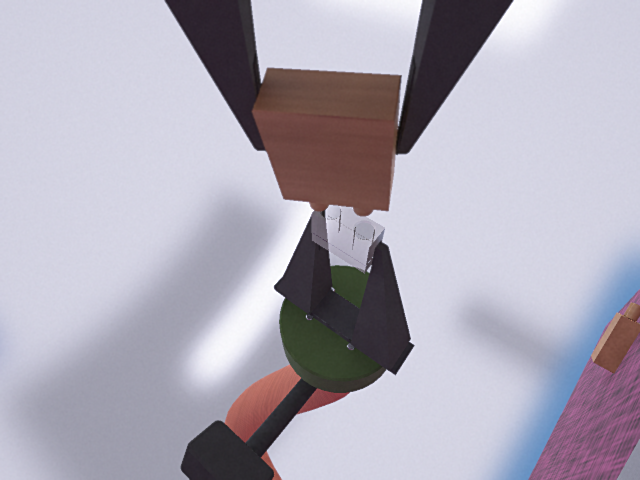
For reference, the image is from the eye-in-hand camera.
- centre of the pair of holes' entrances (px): (347, 220)
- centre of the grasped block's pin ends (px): (341, 205)
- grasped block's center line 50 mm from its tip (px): (330, 124)
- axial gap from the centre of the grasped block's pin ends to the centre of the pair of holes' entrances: 16.8 mm
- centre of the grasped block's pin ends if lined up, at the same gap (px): (349, 196)
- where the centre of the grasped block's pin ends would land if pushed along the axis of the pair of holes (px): (339, 228)

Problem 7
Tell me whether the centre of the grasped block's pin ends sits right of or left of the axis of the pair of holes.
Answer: left

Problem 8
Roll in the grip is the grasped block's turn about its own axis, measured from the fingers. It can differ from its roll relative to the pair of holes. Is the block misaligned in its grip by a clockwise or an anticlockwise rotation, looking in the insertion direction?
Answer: Clockwise

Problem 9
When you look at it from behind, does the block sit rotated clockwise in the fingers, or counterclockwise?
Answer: clockwise

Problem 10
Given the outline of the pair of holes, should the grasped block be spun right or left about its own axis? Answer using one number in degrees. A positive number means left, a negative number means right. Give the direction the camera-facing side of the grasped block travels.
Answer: 25

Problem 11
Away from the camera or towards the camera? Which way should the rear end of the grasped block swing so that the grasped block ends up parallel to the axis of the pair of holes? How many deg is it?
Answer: away, 8°

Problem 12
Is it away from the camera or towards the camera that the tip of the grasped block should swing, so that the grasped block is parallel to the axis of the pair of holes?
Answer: towards

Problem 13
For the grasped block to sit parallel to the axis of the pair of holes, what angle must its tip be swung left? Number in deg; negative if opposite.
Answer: 5

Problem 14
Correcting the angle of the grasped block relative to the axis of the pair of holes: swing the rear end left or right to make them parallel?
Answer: right

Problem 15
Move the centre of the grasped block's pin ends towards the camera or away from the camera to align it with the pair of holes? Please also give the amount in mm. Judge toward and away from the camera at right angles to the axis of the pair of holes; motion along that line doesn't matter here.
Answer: away, 5.1 mm

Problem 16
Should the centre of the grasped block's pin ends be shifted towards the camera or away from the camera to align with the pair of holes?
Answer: away

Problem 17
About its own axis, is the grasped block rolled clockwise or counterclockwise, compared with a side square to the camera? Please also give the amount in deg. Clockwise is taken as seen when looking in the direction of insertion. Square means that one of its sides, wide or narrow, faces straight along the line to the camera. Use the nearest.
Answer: clockwise, 16°
